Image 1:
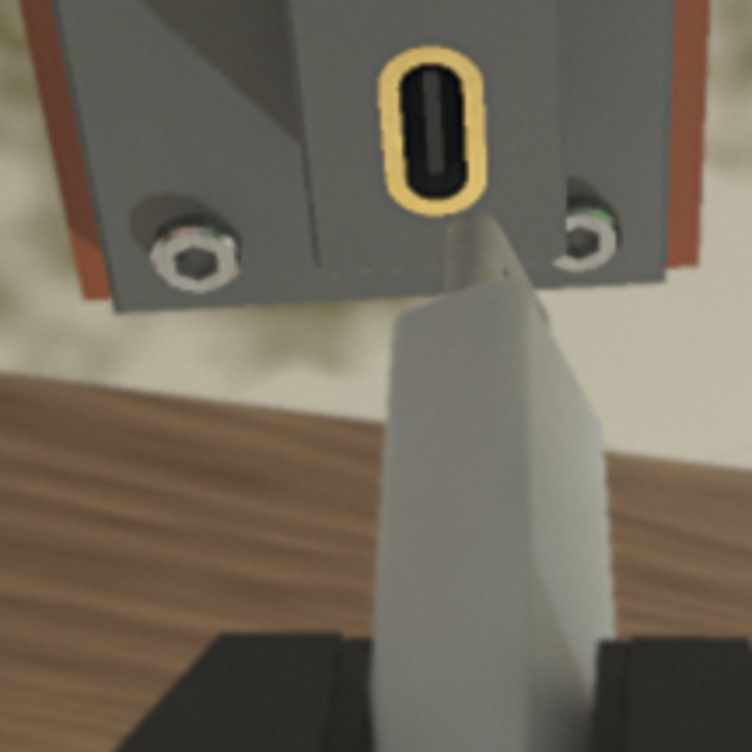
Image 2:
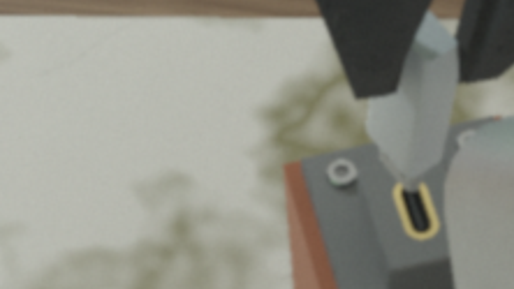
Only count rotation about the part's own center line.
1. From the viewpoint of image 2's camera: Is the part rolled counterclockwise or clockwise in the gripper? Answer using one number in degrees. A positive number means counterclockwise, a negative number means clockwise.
22

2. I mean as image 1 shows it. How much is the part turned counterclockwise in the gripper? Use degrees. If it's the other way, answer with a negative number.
22

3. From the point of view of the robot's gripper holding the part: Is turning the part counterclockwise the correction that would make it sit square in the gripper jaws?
no
